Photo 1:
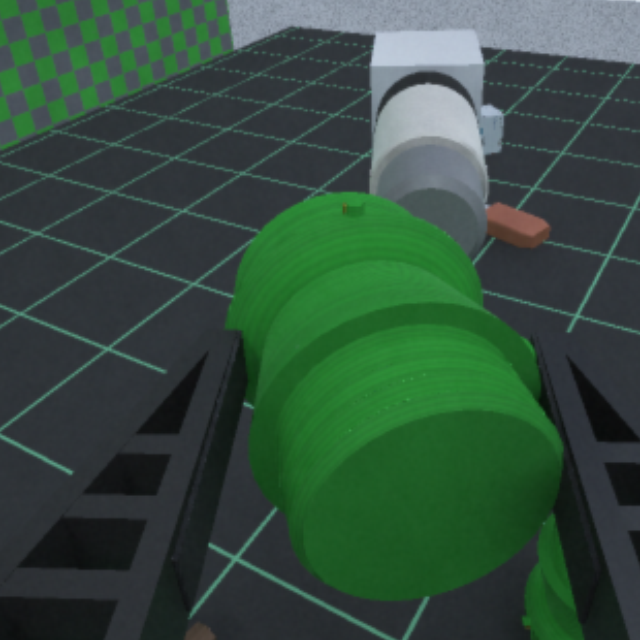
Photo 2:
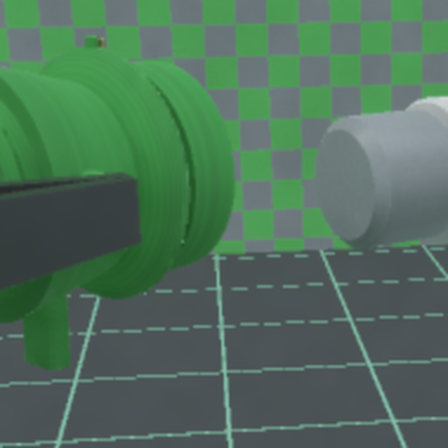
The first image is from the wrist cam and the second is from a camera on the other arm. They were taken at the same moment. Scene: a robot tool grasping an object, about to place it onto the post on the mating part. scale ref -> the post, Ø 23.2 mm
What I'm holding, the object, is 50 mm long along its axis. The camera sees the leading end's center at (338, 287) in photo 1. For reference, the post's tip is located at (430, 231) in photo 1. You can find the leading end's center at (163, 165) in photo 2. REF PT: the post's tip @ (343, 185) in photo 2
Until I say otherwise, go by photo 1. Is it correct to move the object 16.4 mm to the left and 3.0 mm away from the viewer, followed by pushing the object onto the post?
Not yet. That move goes the wrong way. Swing the object's tail end 18° to the left and 3° away from the viewer, pivoting on its leading end. Move the object 16.4 mm to the right and 3.0 mm away from the viewer. Then slide it straight on.
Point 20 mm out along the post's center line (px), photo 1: (432, 286)
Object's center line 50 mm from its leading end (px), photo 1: (435, 512)
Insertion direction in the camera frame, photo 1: [0.07, -0.58, 0.81]
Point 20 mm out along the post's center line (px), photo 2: (241, 199)
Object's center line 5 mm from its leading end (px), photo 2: (140, 169)
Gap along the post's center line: 26.3 mm
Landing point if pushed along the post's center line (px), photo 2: (294, 150)
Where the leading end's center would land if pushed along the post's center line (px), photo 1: (349, 214)
